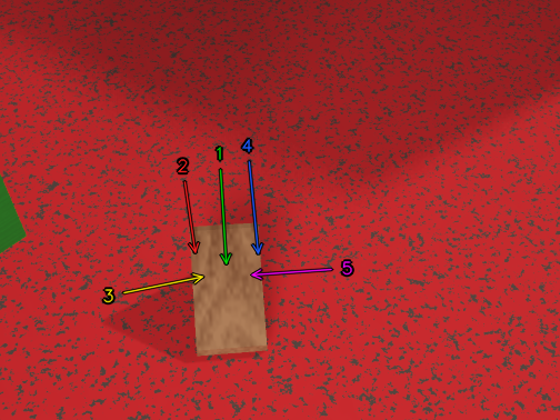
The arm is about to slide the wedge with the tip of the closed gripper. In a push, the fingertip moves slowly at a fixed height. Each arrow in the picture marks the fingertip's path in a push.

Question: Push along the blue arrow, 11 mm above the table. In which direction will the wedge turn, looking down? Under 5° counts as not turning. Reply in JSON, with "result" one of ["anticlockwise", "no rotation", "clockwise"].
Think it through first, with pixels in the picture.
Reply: The push goes from (249, 161) to (258, 253).
In the picture, it goes mostly down.
The center of mass is at (227, 284). Projected to the push's height, it's at (227, 278).
The push's line passes right of the center of mass.
Pushing down, right of the center of mass, turns it clockwise.
Answer: {"result": "clockwise"}
